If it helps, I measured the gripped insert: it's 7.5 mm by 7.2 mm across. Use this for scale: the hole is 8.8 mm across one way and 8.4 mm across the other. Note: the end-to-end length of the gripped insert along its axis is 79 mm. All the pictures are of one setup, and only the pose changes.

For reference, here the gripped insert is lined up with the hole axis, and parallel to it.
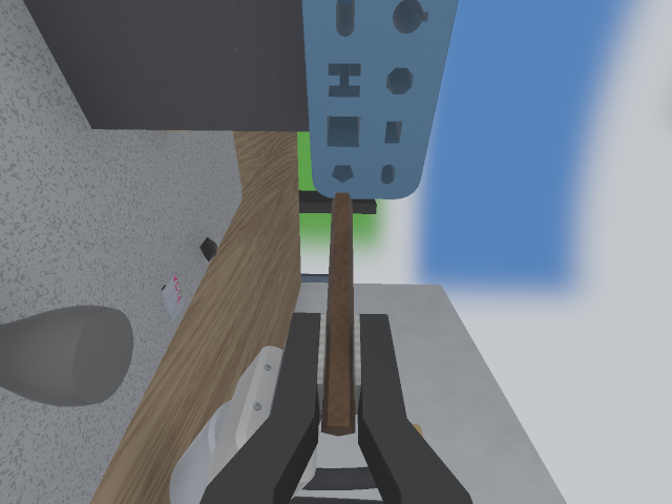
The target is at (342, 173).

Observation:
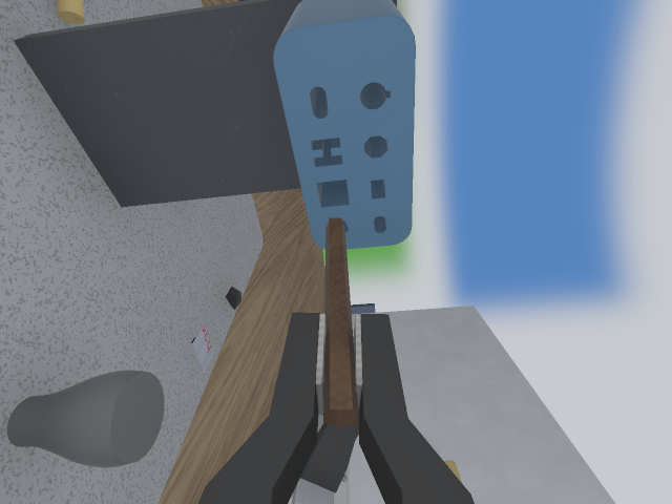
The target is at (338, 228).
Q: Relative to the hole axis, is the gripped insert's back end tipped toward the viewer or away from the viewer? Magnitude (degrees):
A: toward, 8°
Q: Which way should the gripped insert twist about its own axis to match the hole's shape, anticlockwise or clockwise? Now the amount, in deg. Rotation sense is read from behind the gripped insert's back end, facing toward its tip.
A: anticlockwise, 7°
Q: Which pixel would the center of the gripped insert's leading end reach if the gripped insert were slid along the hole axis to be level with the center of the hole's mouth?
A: (335, 207)
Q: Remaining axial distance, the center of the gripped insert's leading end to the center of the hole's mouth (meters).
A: 0.011 m

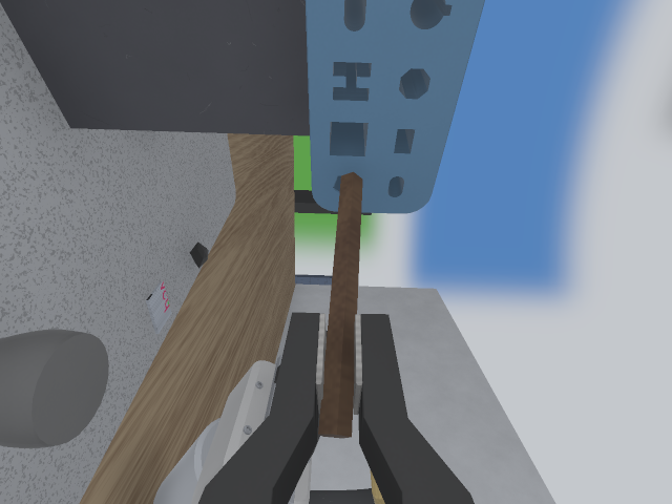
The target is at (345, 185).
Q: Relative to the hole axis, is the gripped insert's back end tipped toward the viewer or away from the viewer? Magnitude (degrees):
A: away, 10°
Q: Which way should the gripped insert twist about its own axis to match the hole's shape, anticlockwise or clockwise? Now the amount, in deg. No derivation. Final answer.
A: clockwise, 29°
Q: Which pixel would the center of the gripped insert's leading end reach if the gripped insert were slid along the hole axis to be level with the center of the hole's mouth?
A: (351, 176)
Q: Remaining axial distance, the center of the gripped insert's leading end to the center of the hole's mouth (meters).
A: 0.002 m

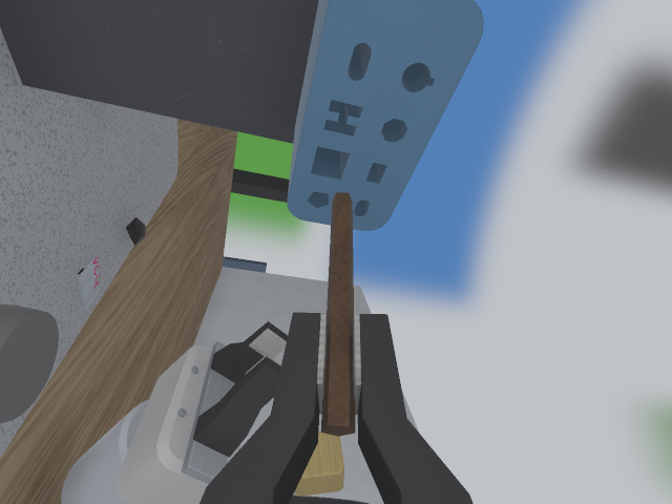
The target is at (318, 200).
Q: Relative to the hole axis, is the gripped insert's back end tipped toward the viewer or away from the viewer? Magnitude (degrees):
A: toward, 2°
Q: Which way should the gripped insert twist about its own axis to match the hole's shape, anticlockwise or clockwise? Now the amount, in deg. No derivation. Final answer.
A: clockwise, 15°
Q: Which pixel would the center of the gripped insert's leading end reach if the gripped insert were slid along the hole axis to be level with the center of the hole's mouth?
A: (341, 184)
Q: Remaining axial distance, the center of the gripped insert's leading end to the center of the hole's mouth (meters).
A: 0.009 m
